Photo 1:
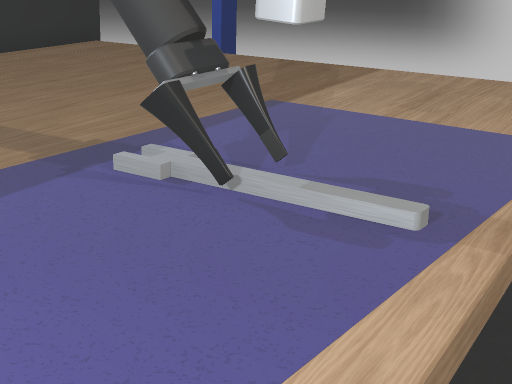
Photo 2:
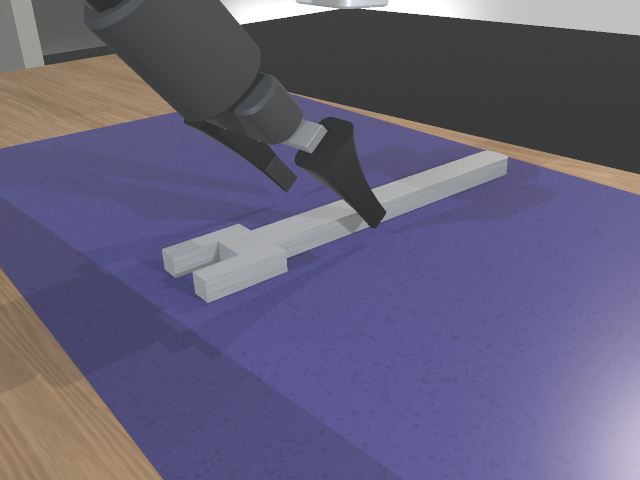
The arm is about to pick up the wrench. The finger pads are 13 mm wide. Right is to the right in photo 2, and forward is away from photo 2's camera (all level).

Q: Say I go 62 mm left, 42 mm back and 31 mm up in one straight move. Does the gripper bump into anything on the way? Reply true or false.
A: false
